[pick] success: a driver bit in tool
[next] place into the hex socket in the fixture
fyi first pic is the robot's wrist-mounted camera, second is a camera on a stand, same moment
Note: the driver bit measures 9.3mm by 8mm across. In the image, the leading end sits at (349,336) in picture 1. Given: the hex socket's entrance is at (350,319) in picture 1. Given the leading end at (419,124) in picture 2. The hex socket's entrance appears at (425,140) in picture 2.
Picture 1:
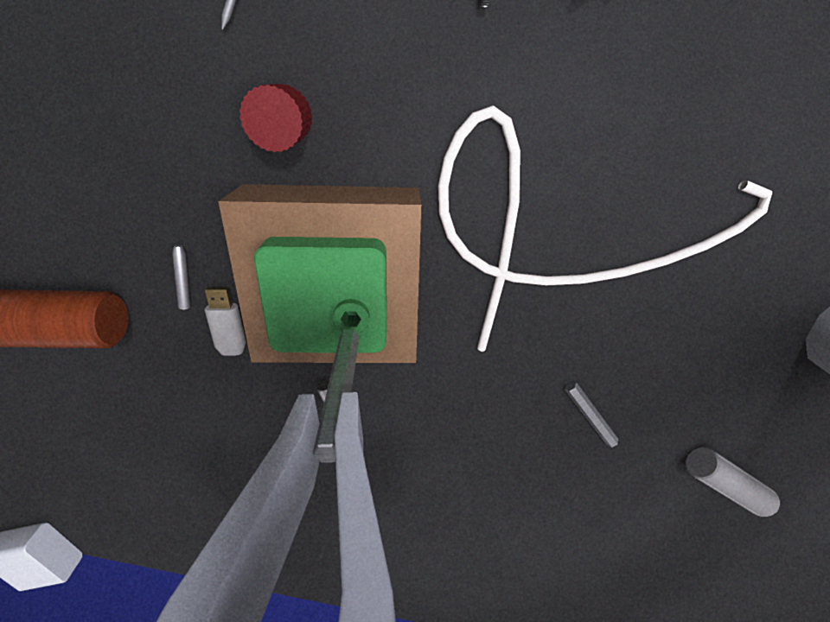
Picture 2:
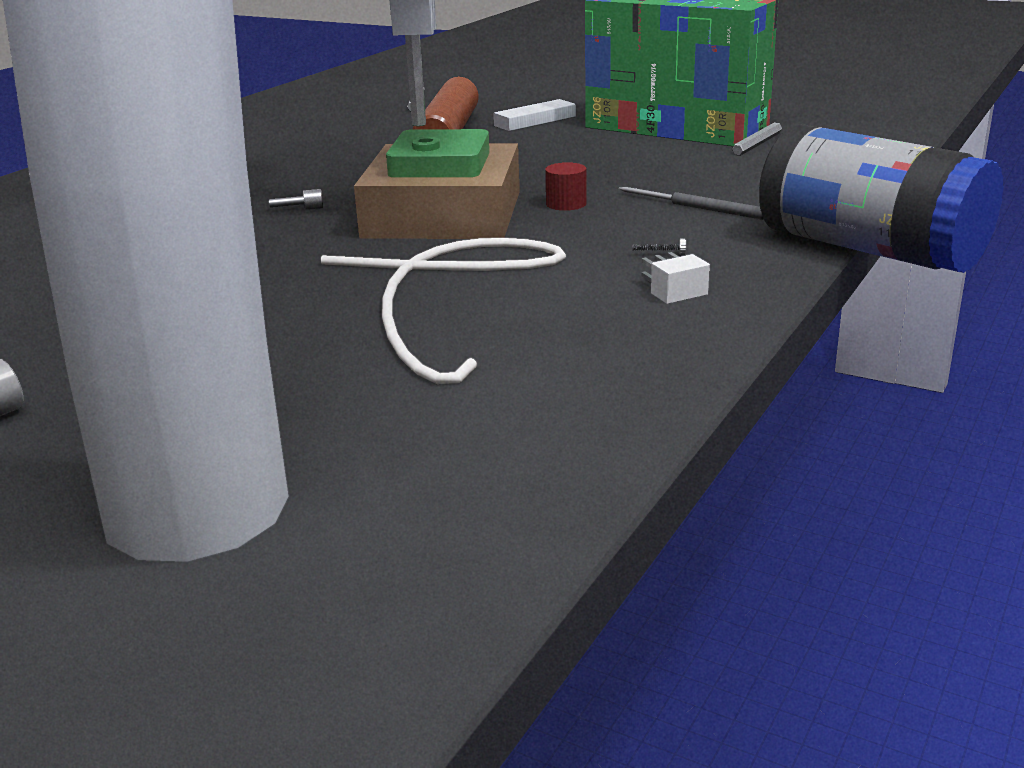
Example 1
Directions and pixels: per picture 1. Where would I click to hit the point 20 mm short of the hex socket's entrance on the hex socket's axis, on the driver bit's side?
(346,342)
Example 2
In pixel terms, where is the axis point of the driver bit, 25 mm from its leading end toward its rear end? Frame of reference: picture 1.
(343,370)
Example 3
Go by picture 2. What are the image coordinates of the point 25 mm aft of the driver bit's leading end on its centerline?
(416,83)
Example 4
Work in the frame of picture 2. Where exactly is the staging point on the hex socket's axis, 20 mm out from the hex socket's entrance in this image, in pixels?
(423,107)
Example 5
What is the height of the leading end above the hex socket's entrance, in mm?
10
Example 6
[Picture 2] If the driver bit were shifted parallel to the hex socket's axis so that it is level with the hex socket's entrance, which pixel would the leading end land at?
(420,140)
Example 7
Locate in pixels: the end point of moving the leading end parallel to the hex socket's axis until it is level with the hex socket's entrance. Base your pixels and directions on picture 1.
(351,325)
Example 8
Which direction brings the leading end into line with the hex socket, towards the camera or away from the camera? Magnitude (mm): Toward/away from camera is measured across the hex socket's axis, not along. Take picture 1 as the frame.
3 mm towards
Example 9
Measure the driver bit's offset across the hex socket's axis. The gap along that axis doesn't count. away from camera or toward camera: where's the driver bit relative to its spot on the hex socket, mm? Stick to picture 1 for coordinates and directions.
away from camera, 3 mm
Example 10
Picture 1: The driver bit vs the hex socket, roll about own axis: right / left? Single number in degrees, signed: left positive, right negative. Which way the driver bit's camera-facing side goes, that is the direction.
3.1
